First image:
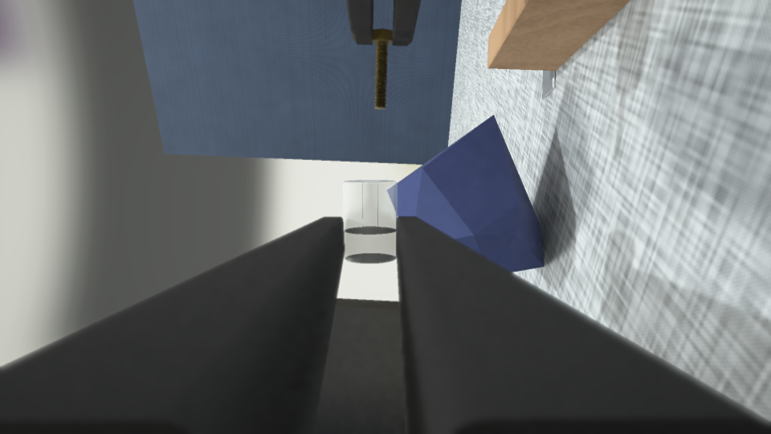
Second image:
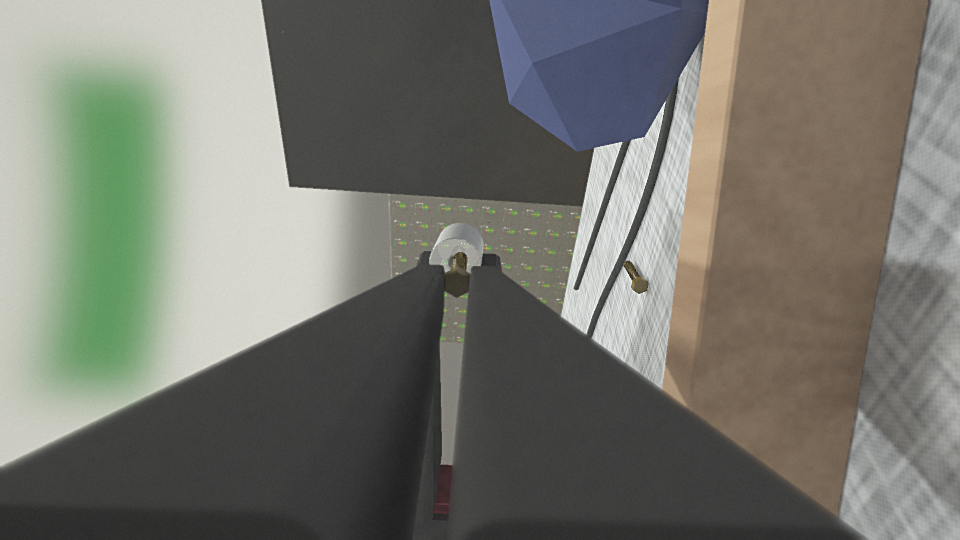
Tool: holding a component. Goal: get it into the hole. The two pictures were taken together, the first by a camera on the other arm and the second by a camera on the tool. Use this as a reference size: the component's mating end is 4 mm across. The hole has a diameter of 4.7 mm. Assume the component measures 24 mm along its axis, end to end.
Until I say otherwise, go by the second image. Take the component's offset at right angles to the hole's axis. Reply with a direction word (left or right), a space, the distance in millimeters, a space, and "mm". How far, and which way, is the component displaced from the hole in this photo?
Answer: right 3 mm
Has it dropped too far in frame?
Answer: No
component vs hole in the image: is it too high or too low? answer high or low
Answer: high
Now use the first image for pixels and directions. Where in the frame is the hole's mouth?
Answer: (370, 181)
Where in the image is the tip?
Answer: (380, 108)
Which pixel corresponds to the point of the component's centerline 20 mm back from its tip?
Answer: (382, 43)
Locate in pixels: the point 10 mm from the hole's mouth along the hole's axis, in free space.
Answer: (369, 147)
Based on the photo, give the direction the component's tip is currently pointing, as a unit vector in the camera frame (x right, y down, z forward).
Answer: [-0.03, 0.99, 0.12]
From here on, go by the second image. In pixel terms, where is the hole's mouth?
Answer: (455, 263)
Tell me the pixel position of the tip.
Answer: (460, 258)
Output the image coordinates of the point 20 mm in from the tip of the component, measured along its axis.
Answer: (457, 279)
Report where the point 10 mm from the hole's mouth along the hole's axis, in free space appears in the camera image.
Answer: (452, 272)
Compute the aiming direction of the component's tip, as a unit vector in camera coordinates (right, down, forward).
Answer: [0.00, -0.28, 0.96]
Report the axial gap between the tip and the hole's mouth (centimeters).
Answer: 2.2 cm
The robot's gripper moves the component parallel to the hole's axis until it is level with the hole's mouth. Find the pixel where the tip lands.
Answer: (465, 239)
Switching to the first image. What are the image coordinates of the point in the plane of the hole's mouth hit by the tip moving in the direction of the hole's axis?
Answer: (380, 179)
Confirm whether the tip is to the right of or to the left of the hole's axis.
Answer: right
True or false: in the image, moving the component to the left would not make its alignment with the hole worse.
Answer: True
